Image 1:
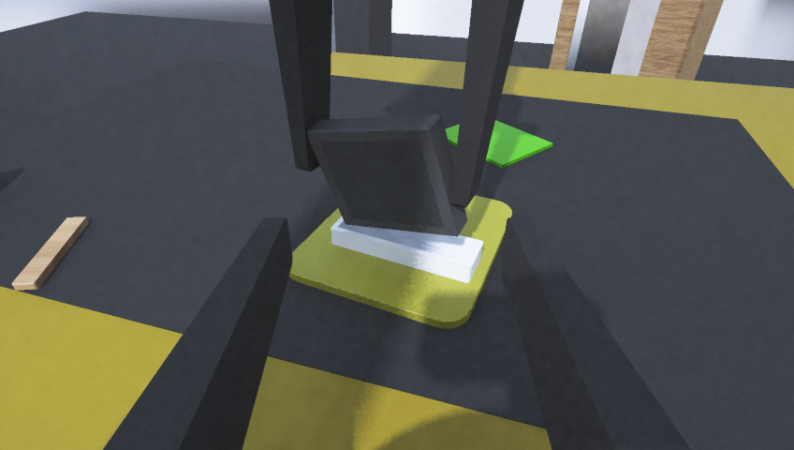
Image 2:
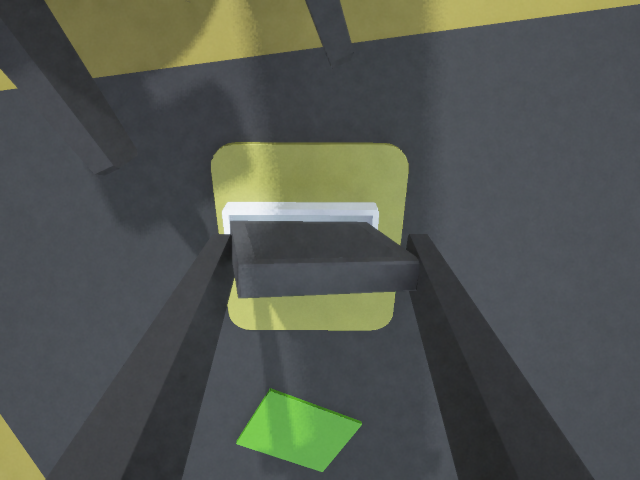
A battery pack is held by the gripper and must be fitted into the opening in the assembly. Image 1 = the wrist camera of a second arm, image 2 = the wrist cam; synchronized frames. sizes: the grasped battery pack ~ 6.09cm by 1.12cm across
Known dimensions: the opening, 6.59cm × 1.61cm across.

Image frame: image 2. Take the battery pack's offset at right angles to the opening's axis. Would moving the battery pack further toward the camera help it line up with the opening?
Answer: No

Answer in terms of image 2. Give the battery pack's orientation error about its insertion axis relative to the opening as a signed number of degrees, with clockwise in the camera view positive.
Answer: 6°

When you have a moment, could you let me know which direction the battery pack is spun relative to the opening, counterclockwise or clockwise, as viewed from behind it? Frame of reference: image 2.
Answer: Clockwise

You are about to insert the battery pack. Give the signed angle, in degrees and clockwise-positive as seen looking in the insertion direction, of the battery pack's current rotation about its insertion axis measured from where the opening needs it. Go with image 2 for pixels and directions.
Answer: +6°

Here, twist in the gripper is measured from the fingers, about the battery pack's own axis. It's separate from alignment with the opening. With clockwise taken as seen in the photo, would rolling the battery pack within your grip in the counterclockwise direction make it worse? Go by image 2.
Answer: No

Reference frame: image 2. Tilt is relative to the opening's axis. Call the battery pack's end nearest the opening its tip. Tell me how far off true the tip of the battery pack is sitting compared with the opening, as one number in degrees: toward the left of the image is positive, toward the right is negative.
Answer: 14°

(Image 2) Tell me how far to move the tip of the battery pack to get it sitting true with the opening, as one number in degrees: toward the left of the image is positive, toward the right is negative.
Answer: -14°

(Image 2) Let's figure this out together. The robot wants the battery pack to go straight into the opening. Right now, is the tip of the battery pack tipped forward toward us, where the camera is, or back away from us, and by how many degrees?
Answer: Back away from us, 10 degrees.

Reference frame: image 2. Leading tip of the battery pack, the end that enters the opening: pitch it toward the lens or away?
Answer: Toward the lens
